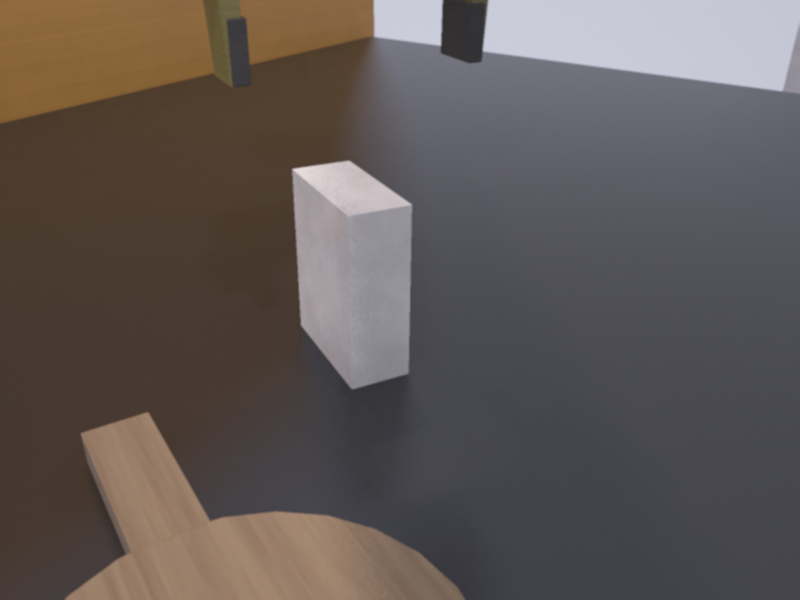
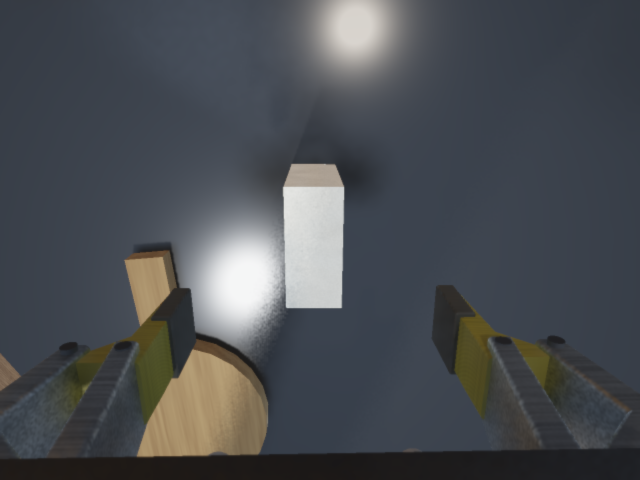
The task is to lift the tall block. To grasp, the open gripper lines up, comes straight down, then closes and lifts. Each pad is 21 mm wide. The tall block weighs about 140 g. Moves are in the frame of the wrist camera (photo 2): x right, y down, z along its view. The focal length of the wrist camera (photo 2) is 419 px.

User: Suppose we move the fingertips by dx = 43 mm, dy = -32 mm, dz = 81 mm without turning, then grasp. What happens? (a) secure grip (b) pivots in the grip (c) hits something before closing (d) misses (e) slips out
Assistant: c
